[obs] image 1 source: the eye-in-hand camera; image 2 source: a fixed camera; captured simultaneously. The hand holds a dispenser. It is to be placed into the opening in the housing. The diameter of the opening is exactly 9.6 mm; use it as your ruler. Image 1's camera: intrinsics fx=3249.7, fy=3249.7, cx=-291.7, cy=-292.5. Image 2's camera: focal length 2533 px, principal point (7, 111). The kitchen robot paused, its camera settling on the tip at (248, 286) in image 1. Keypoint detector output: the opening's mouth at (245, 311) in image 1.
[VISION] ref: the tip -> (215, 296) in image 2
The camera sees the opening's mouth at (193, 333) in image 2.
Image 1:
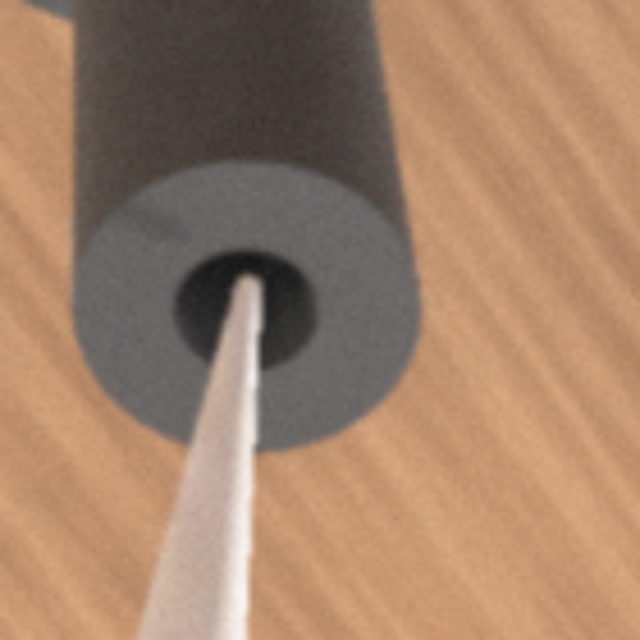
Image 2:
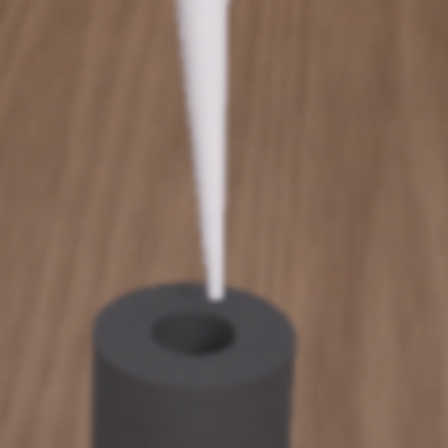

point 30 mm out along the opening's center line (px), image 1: (269, 605)
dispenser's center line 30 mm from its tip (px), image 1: (204, 561)
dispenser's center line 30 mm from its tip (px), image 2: (203, 43)
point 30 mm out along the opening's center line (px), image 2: (203, 91)
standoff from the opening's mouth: 3 mm
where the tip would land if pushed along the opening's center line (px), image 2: (214, 319)
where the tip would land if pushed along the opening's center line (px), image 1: (246, 260)
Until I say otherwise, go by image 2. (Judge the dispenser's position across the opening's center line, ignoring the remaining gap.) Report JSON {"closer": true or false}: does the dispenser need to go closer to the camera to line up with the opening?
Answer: {"closer": true}
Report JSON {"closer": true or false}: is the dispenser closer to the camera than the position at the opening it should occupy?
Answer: {"closer": false}
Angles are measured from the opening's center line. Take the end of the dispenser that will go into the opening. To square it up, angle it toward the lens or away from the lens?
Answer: Away from the lens
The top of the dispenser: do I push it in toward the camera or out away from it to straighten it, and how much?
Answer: In toward the camera, 6.1 degrees
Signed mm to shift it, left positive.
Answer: 2 mm
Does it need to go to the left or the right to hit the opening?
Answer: left
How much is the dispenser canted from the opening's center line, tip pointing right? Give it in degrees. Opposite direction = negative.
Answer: 4.7
